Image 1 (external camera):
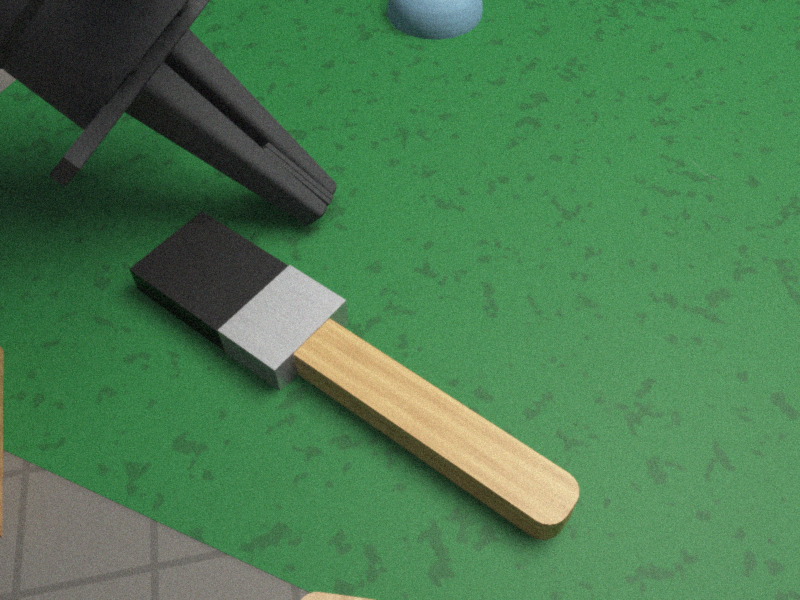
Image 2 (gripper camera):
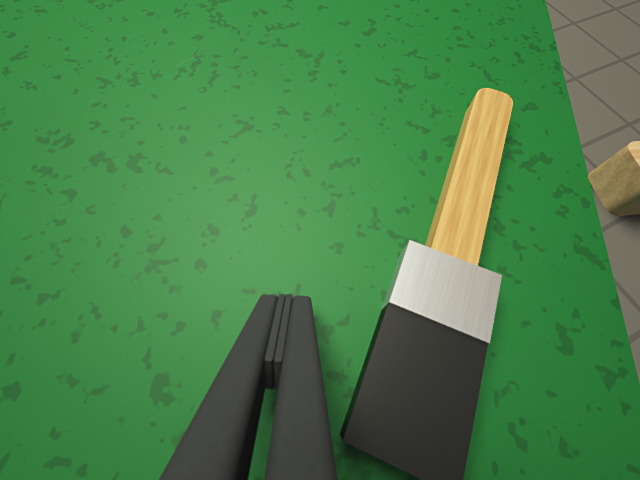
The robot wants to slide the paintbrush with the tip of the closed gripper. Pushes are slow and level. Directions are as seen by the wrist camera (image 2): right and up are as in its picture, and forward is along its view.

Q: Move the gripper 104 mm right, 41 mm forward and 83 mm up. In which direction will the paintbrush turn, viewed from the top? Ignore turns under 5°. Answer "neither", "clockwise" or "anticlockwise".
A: clockwise
